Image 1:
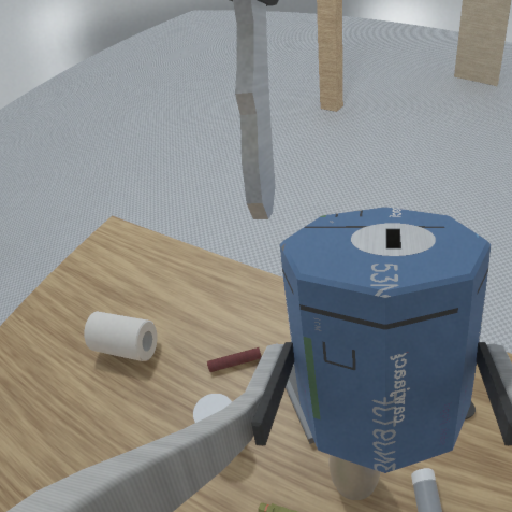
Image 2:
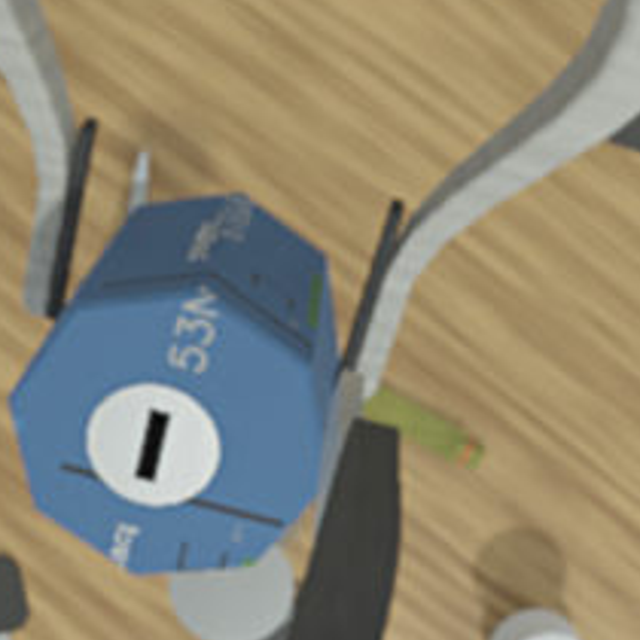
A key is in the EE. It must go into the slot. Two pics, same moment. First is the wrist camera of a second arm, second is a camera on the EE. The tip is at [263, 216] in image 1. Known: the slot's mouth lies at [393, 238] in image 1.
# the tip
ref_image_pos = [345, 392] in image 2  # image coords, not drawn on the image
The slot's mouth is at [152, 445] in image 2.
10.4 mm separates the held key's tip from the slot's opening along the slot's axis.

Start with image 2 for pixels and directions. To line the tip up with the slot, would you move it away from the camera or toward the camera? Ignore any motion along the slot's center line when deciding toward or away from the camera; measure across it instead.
Away
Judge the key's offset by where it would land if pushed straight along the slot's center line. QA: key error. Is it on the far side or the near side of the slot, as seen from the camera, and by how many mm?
Near side, 16 mm
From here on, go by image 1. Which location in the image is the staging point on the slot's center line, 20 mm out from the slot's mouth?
[393, 123]
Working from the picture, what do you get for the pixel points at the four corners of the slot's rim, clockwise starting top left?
[385, 228], [400, 228], [401, 249], [385, 249]
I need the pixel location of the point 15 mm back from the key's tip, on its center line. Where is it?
[253, 104]
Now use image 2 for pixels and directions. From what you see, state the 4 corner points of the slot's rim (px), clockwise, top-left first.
[149, 406], [172, 412], [155, 484], [132, 478]
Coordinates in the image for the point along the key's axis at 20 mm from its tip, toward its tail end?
[338, 489]
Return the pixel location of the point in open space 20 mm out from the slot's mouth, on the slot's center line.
[119, 537]
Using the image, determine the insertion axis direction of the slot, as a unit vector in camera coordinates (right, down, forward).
[0.06, -0.44, 0.90]
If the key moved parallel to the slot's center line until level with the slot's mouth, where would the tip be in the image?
[348, 352]
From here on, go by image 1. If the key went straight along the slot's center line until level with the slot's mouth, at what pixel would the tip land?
[271, 284]
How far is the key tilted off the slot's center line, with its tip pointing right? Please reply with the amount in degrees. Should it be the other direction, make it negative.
0
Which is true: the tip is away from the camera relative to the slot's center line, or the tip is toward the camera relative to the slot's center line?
Toward
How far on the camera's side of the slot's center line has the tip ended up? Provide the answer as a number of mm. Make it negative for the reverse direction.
+15
